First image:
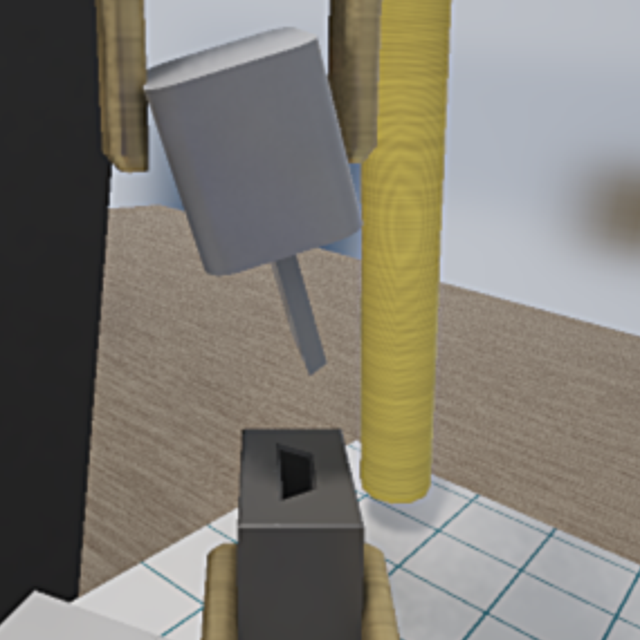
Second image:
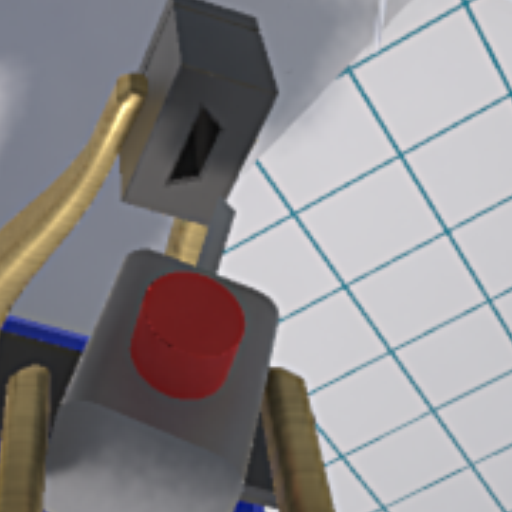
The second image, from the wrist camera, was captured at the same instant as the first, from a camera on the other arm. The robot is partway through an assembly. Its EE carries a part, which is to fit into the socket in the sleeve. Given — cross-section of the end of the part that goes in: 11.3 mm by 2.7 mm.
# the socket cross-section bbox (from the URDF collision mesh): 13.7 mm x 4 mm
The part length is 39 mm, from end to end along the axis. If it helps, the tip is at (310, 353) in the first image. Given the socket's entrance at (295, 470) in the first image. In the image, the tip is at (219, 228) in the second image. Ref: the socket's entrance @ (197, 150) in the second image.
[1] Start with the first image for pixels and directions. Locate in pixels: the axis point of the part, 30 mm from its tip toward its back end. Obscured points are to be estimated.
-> (246, 133)
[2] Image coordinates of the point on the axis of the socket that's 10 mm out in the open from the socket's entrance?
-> (296, 401)
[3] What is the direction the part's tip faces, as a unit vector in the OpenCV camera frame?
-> [0.27, 0.89, 0.36]
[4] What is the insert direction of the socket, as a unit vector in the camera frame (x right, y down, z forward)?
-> [0.00, 0.98, 0.22]
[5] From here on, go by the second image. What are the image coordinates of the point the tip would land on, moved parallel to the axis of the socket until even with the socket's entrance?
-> (207, 155)
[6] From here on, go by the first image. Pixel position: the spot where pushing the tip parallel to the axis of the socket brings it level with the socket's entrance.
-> (308, 471)
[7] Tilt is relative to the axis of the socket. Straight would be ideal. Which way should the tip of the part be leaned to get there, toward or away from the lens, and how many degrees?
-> Toward the lens, 10°
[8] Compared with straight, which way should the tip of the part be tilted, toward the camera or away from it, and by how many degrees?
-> Toward the camera, 10°
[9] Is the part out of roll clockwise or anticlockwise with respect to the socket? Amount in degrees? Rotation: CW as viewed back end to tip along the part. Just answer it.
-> anticlockwise, 8°
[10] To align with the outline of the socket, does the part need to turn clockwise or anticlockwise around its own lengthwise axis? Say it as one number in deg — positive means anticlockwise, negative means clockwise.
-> -8
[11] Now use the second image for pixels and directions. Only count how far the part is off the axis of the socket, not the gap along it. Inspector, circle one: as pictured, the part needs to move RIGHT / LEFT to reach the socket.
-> Left
